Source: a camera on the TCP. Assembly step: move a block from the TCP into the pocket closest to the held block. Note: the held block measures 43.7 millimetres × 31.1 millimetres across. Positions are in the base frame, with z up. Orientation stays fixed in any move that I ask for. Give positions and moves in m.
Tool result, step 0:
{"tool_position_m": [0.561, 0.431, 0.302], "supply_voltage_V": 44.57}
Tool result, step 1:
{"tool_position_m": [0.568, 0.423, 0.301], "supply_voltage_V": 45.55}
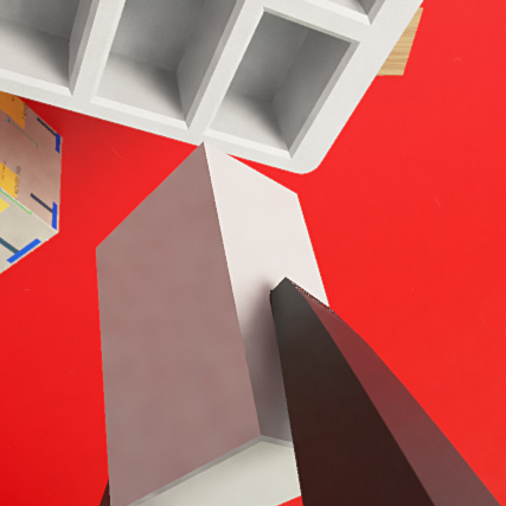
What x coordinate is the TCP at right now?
0.568
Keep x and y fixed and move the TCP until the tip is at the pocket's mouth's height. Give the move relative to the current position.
[0.000, 0.000, -0.088]
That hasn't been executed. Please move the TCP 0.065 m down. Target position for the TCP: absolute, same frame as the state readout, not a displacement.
[0.568, 0.423, 0.236]
